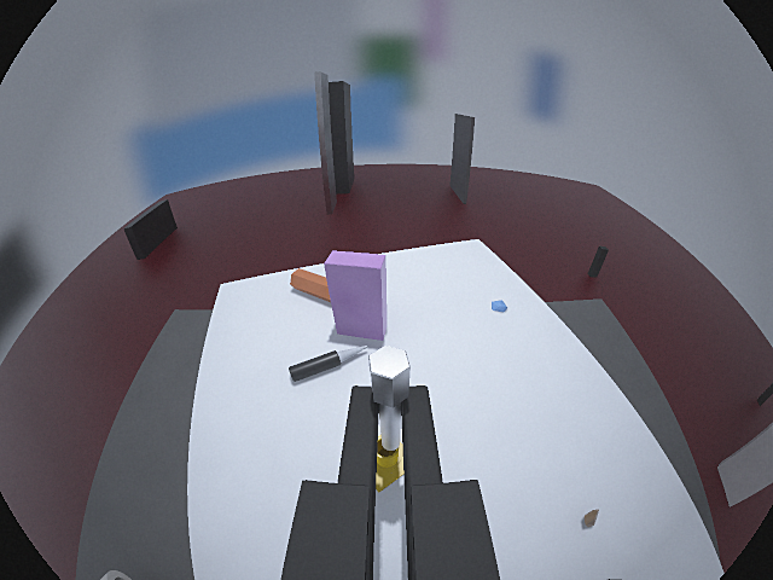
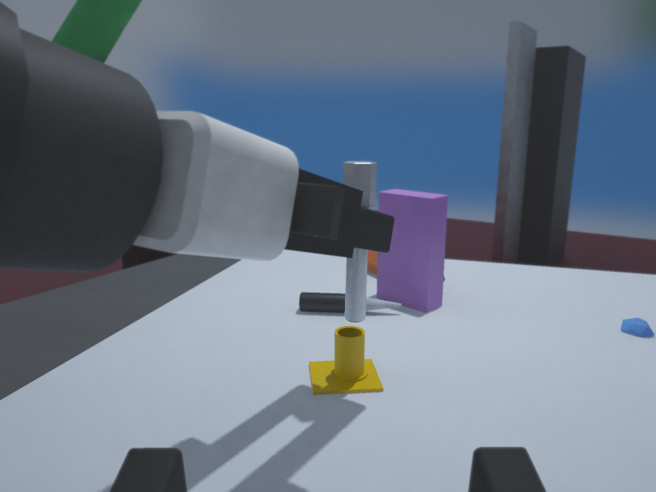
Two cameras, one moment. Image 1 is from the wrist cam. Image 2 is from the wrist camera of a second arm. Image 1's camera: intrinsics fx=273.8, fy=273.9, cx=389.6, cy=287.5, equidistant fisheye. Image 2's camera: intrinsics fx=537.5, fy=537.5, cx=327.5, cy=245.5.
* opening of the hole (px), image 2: [349, 331]
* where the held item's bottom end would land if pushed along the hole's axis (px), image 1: [390, 446]
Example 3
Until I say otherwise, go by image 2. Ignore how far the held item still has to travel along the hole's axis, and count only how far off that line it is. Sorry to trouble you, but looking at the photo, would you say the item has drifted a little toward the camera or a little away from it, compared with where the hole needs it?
toward
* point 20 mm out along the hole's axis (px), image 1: [385, 437]
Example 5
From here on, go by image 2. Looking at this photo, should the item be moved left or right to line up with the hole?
It should be moved left.
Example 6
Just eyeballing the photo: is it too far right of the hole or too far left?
It's too far right.
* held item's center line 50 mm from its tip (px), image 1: [390, 408]
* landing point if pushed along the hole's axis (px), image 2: [354, 332]
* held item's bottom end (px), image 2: [355, 319]
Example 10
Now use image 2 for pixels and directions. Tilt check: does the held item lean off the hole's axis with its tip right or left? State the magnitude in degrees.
left, 1°
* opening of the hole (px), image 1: [386, 447]
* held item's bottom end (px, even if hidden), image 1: [390, 443]
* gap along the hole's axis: 8.2 mm
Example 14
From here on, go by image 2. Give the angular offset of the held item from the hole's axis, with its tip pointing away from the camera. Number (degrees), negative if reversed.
-3
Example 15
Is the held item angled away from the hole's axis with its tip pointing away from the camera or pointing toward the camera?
toward
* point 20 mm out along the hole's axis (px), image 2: [350, 299]
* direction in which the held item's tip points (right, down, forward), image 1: [0.01, 0.81, 0.58]
